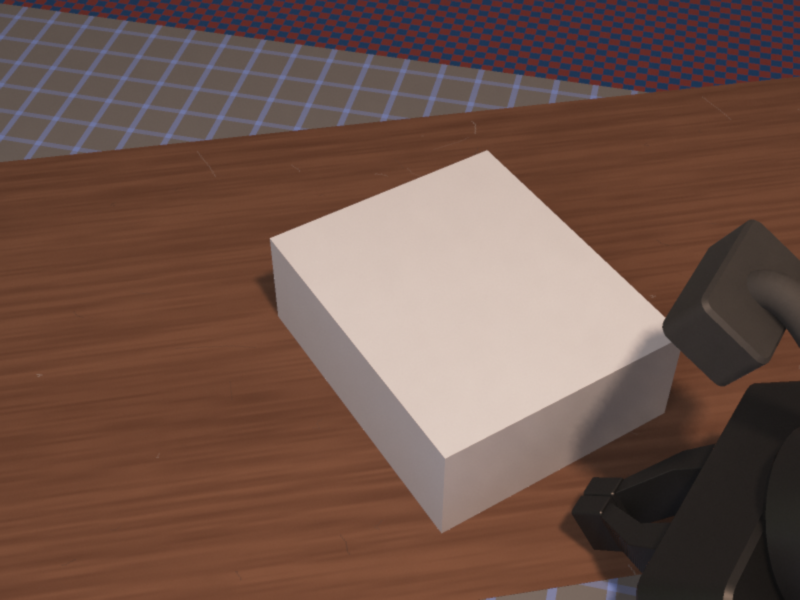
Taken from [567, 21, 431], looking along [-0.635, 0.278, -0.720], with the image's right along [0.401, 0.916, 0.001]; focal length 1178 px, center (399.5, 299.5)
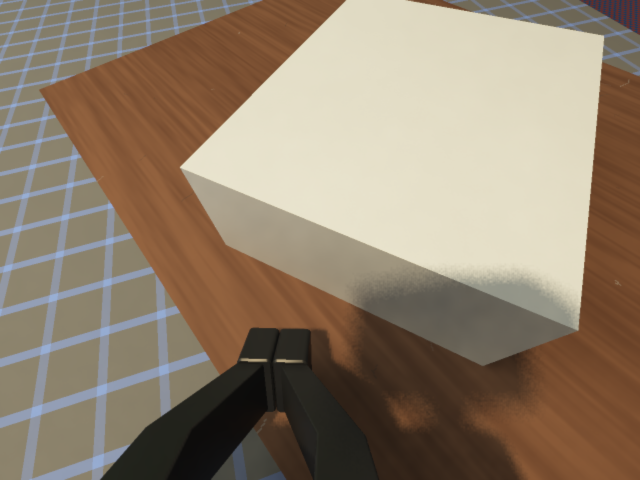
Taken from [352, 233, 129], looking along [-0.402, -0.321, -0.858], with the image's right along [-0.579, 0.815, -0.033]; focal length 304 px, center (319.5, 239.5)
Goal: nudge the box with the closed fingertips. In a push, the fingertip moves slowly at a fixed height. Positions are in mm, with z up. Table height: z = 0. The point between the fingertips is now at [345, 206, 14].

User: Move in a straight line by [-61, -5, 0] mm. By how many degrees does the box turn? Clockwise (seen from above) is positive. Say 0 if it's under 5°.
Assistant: 0
